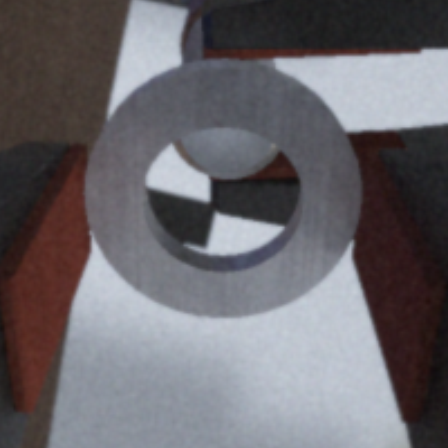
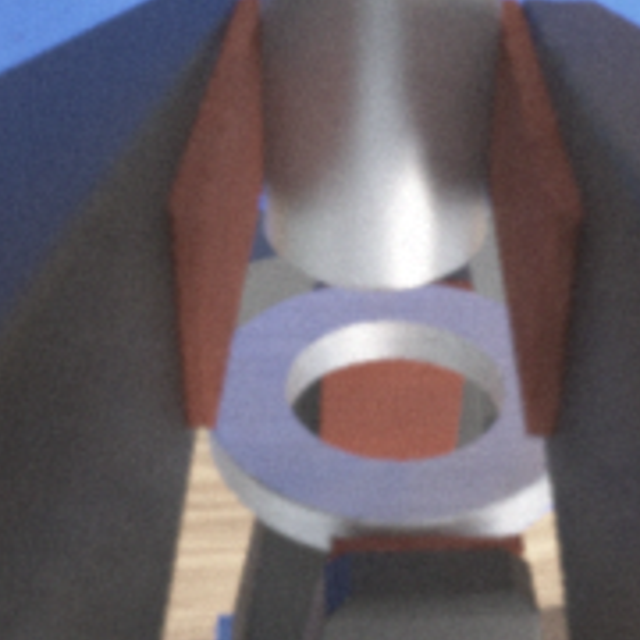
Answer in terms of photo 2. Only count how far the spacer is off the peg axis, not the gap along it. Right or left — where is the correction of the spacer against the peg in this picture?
Left

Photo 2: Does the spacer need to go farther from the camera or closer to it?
Closer to the camera, by 1 mm.

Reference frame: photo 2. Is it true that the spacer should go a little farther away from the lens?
No
